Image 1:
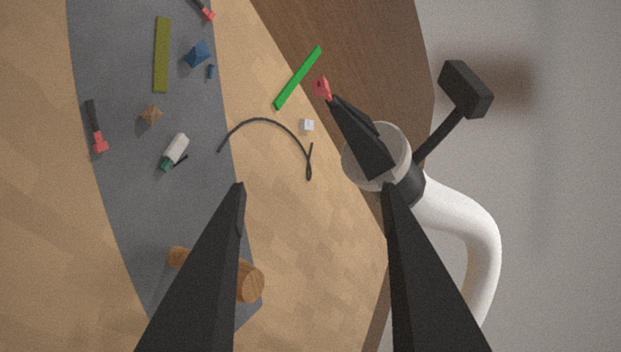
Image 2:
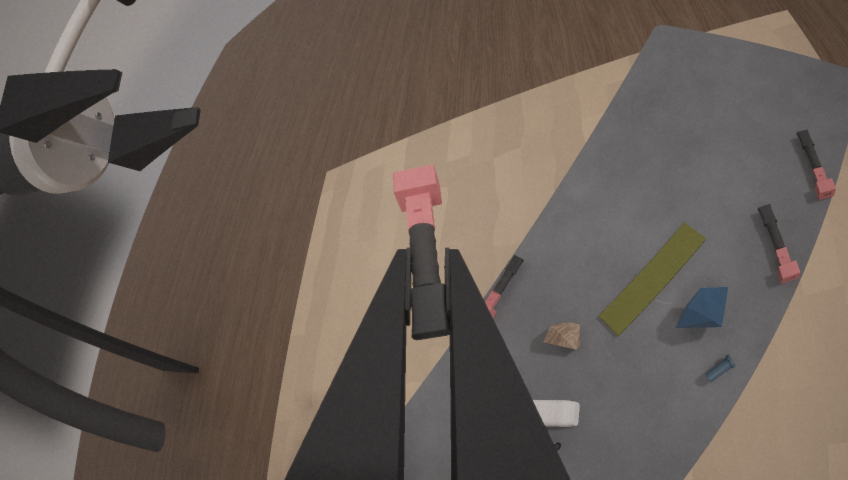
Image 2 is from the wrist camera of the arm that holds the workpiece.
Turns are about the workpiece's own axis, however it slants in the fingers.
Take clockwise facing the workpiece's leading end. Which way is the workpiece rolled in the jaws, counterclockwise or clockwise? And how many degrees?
Clockwise, 12 deg
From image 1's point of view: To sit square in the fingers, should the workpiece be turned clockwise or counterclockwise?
Counterclockwise
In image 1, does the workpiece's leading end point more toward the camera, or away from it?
Toward
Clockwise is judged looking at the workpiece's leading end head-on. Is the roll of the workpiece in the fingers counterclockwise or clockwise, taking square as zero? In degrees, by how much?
Clockwise, 12 deg
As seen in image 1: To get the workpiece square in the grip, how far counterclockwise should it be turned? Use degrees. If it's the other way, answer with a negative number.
12
